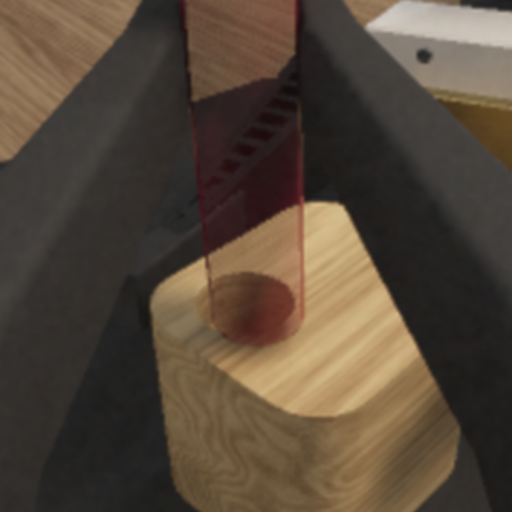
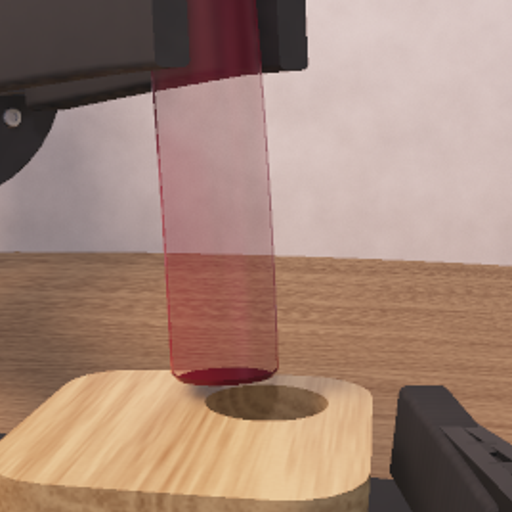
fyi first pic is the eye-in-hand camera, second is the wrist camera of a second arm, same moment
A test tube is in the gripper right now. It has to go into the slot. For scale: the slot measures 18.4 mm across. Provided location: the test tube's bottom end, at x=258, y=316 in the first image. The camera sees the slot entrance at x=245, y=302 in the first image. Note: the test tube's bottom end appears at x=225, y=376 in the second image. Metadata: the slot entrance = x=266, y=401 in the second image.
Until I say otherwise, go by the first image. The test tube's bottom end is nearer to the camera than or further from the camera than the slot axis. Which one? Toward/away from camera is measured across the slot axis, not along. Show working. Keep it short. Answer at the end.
The first image: lower end at x=258, y=316, slot at x=245, y=302
The second image: lower end at x=225, y=376, slot at x=266, y=401
Let g be the gap along the axis, d the offset away from the first image's camera, and s the offset to the right in the first image
s ≈ 2.3 mm
In the first image it looks -2.7 mm out along the axis: 0.75 g + 0.66 d - 0.01 s = -2.7
In the second image it looks 3.8 mm out along the axis: 0.96 g - 0.22 d - 0.19 s = 3.8
Solving: g = 2.8 mm, d = -7.2 mm
So: Nearer
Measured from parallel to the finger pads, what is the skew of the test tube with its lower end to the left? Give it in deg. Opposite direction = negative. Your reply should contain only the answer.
-1
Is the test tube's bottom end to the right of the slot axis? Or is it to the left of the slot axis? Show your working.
Lower end at x=258, y=316, slot at x=245, y=302
Gap along the axis ≈ 2.7 mm
Pushed straight in, it lands at x=258, y=327
Its miss has a component of 12.7 px to the right
Scale that way ≈ 5.55 px/mm
Offset = 12.7 / 5.55 = 2.3 mm
So: Right
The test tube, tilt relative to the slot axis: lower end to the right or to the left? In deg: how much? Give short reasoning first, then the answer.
Lower end at x=258, y=316
50 mm back along its center line: x=244, y=85
If it were straight, that would be at x=250, y=71
The difference has a component of 6.7 px to the left
At about 6.76 px/mm, that's 6.7 / 6.76 = 1.0 mm
Its rear end leans asin(1.0 / 50) = 1° that way, so its lower end points to the right
So: Right, 1°
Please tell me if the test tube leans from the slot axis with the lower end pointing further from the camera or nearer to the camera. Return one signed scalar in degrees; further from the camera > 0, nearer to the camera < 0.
5
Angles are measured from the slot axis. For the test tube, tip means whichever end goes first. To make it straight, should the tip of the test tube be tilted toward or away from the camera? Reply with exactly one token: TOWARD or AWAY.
TOWARD
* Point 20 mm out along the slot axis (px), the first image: x=241, y=218
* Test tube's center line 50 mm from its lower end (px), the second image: x=203, y=41
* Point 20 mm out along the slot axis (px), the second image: x=266, y=266
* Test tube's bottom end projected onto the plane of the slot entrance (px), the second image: x=225, y=393
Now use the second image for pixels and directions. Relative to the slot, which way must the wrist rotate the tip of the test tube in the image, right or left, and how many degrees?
Left, 2 degrees
